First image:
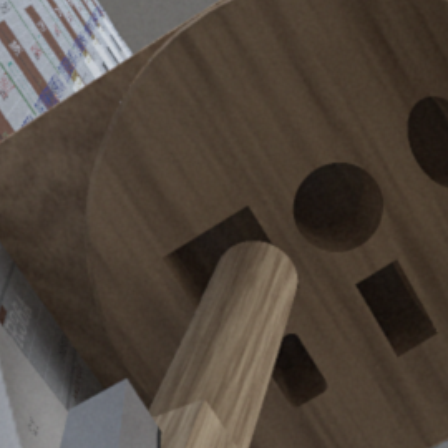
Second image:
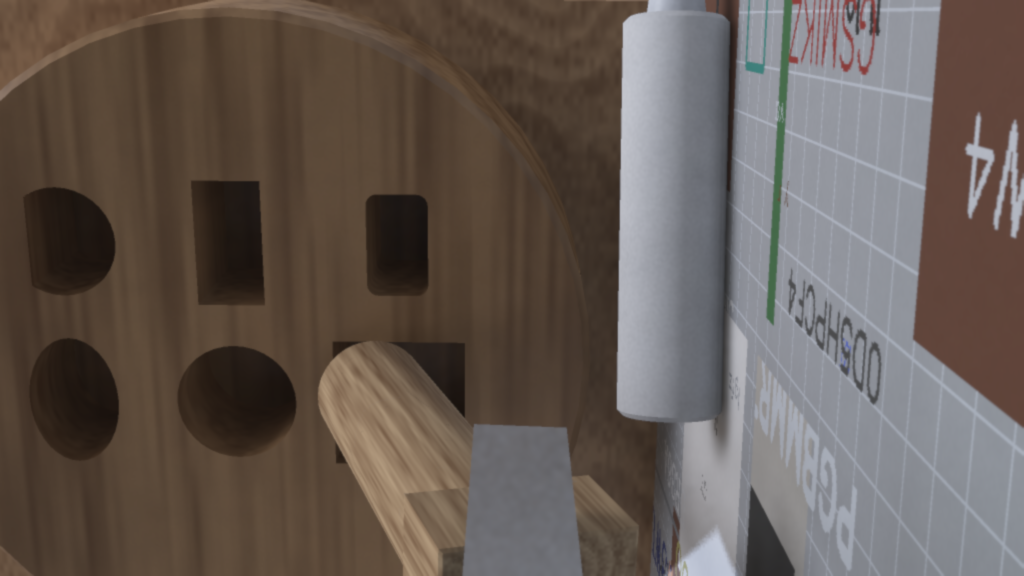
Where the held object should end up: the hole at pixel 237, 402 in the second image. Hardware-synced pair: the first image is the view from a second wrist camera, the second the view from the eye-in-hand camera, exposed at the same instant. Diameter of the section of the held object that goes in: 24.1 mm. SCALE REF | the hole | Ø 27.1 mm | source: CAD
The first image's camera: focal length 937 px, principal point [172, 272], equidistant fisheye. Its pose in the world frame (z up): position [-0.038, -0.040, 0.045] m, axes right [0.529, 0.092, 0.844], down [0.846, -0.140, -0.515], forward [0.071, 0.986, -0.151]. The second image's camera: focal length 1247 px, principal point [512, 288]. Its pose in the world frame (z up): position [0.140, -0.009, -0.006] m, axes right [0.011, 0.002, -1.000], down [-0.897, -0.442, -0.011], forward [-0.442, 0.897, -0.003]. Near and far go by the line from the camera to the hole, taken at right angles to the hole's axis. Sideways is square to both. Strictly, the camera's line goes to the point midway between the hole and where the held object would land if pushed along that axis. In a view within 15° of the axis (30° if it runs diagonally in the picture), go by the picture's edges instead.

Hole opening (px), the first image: [338, 207]
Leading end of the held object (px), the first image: [256, 278]
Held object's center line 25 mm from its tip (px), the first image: [240, 321]
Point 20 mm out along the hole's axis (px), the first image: [351, 223]
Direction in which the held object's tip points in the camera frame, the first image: [0.25, -0.46, 0.85]
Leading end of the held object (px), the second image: [371, 392]
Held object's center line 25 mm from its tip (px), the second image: [397, 431]
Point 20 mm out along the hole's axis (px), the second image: [217, 436]
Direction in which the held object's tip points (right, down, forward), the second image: [-0.32, -0.24, 0.92]
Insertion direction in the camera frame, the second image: [0.00, -0.28, 0.96]
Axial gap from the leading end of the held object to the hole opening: 4.0 mm
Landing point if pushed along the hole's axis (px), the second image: [373, 386]
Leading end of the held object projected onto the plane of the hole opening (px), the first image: [255, 274]
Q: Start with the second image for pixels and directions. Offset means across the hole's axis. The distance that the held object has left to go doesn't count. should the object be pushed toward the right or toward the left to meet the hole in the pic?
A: toward the left
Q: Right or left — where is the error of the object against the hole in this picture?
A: Right
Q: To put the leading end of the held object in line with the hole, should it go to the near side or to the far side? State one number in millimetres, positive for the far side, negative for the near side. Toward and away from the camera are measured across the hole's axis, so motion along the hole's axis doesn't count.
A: 16.5
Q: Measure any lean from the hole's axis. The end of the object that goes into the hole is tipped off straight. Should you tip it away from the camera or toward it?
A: toward
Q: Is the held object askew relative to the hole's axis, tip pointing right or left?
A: Left
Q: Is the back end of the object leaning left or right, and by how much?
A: Right, 16.3°
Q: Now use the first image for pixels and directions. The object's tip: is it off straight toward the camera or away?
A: Toward, by 3.4°.
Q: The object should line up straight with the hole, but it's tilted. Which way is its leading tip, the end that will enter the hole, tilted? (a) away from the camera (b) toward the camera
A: b
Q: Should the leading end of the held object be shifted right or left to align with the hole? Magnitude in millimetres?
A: 30.7 mm right
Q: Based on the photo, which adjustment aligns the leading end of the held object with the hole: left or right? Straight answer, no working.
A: Right
